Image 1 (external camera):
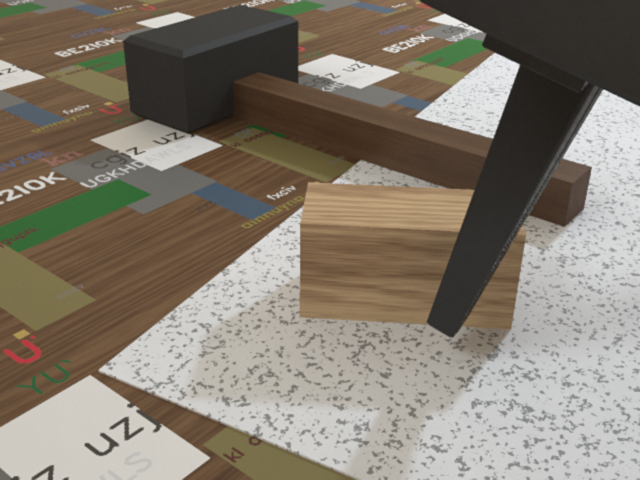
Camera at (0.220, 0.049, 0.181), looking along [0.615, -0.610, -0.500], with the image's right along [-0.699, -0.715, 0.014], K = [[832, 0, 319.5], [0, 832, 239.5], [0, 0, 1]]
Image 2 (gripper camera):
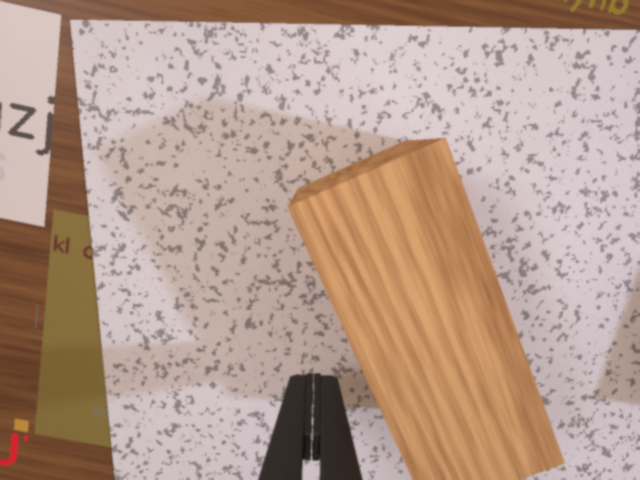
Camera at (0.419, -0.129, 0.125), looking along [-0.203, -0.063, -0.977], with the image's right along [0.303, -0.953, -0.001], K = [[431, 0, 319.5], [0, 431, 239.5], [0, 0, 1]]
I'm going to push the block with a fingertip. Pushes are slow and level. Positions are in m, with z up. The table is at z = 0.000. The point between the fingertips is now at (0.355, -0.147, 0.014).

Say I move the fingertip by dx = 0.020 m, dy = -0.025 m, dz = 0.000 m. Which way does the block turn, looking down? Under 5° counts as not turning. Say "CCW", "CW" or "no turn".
CCW
